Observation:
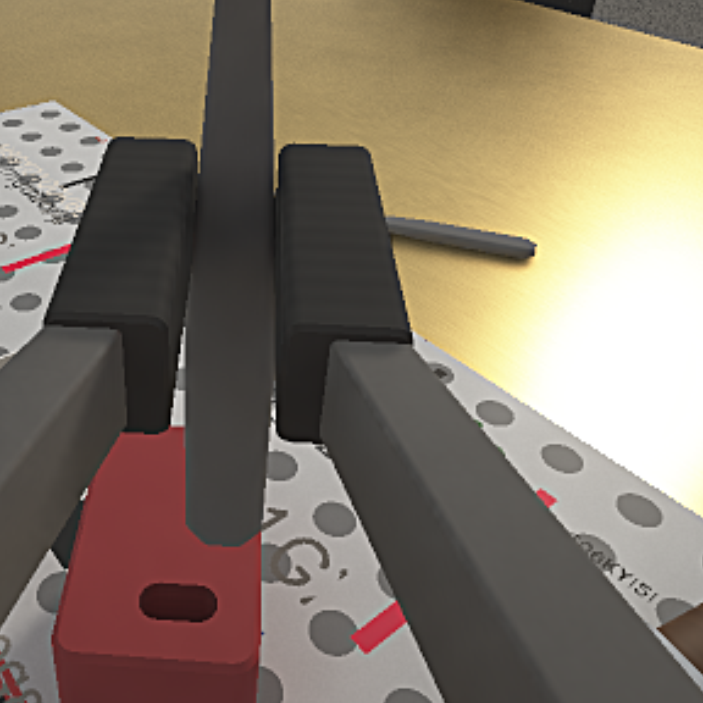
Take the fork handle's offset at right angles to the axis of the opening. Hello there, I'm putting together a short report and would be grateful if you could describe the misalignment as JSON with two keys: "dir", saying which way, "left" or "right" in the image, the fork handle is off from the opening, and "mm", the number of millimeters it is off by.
{"dir": "right", "mm": 7.4}

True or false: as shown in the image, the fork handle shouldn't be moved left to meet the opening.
False

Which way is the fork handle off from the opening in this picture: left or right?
right

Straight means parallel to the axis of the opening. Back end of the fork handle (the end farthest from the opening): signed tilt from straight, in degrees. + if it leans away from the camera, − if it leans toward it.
-3°

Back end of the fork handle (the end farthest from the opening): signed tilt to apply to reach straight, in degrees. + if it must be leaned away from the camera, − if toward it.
3°

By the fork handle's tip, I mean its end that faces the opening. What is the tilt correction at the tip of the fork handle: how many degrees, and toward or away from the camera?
3° toward the camera

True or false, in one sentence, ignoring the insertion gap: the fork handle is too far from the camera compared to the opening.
False, it is not too far from the camera.
